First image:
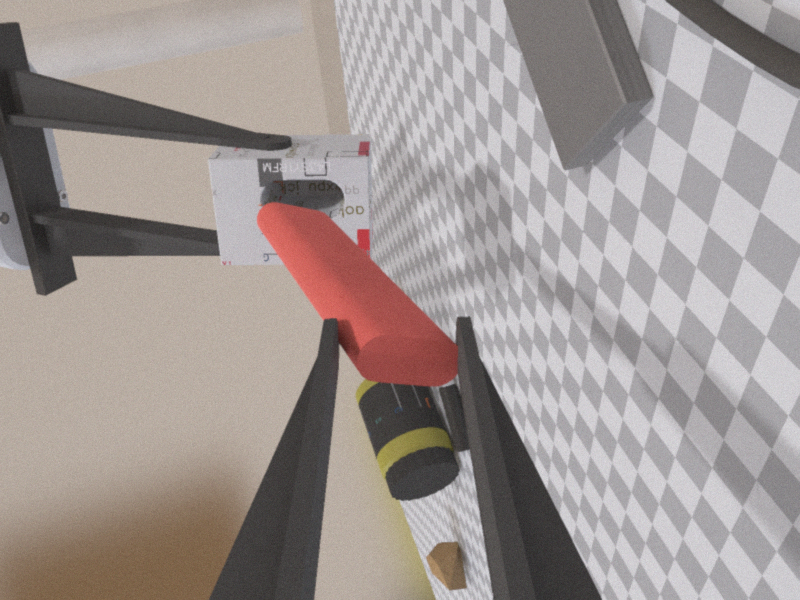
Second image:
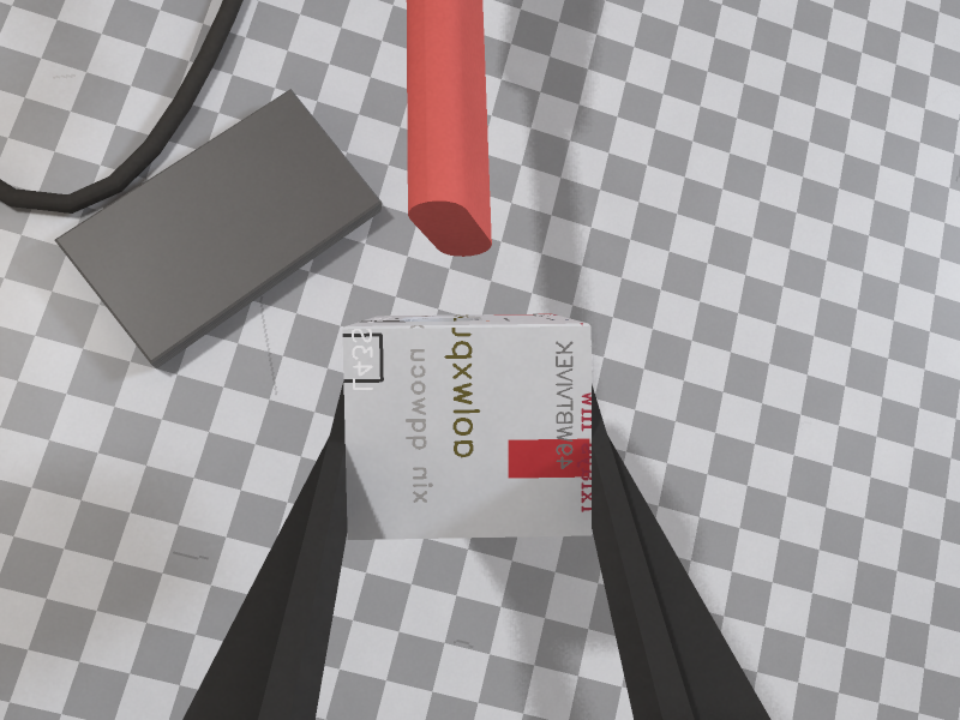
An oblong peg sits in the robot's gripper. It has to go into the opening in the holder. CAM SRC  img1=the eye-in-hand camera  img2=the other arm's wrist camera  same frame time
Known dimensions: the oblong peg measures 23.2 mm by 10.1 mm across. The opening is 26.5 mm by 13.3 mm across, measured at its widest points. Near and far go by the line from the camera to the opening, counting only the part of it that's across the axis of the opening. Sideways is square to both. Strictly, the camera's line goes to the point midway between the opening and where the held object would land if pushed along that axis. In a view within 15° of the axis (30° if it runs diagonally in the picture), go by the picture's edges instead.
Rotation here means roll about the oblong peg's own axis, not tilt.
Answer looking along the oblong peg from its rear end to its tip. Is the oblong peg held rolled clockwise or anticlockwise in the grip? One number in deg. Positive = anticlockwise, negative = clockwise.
-19
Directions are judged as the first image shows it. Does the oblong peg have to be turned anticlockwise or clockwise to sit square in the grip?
anticlockwise
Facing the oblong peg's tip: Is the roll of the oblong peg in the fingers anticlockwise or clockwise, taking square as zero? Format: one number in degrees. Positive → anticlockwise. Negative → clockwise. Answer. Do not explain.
19
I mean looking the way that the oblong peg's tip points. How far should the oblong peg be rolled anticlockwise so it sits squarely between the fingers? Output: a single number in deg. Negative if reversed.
19
